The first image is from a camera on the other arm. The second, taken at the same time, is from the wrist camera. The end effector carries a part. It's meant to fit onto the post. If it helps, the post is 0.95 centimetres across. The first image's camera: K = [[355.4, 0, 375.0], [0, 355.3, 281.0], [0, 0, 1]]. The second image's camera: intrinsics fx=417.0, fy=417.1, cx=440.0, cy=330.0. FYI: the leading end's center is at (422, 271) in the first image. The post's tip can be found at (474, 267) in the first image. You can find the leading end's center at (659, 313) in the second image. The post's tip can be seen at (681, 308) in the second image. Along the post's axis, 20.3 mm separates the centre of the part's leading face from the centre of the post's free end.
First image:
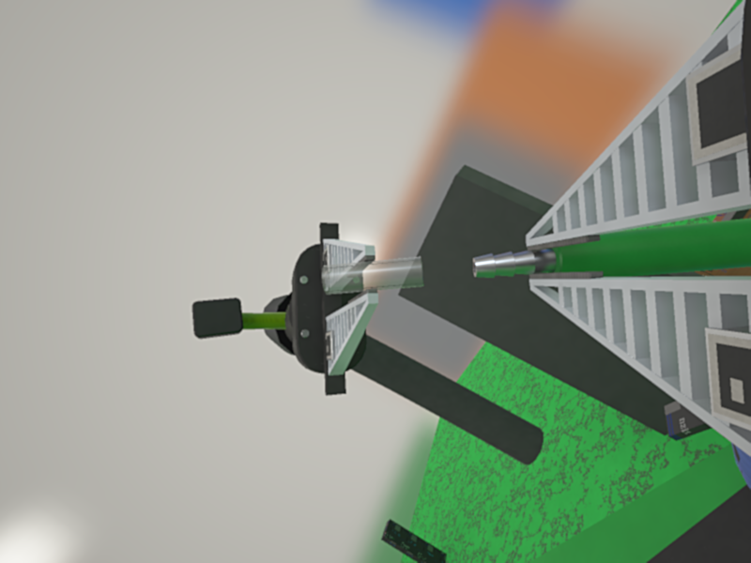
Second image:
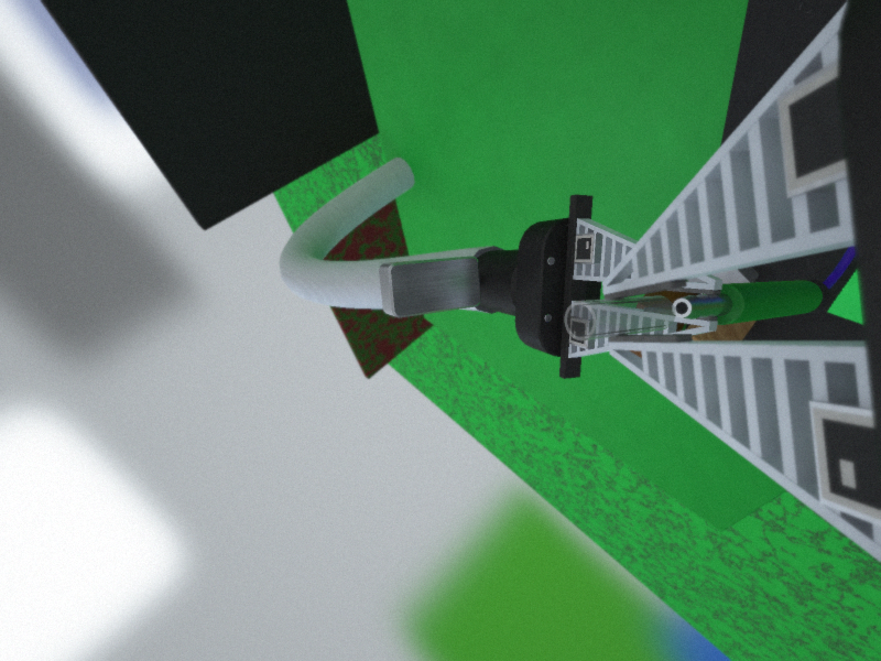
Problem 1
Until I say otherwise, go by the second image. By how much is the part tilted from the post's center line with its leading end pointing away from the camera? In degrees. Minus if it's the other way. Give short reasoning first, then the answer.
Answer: If it were straight, the part would be seen about 31° from end-on
It's seen about 32° from end-on
Its back end leans 32 - 31 = 1° further from the camera, so its leading end points nearer to the camera
Answer: -1

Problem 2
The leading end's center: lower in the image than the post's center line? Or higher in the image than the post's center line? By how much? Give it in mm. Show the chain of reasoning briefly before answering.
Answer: Leading end at (659, 313), post at (681, 308)
Gap along the axis ≈ 20.3 mm
Pushed straight on, it lands at (690, 309)
Its miss has a component of 2.6 px toward the bottom of the picture
Scale that way ≈ 2.64 px/mm
Offset = 2.6 / 2.64 = 1.0 mm
Answer: Lower, 1.0 mm

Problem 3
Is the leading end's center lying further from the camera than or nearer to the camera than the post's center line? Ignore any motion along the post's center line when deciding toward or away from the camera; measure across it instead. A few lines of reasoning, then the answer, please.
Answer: The second image: leading end at (659, 313), post at (681, 308)
The first image: leading end at (422, 271), post at (474, 267)
Let g be the gap along the axis, d the offset away from the second image's camera, and s the offset downward in the second image
s ≈ 1.0 mm
In the second image it looks 7.0 mm out along the axis: 0.48 g + 0.87 d = 7.0
In the first image it looks 20.5 mm out along the axis: 0.99 g - 0.15 d + 0.03 s = 20.5
Solving: g = 20.2 mm, d = -3.1 mm
Answer: Nearer

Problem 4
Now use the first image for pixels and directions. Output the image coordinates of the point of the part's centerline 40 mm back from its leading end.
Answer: (326, 279)

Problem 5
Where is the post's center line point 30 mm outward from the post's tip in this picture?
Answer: (398, 274)

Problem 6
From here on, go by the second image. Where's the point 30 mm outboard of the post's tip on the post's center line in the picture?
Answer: (633, 312)

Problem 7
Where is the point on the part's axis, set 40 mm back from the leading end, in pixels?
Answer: (580, 320)

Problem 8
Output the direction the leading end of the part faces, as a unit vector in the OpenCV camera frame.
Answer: [0.86, -0.08, 0.50]

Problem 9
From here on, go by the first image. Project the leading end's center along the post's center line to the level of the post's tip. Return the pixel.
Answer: (473, 266)
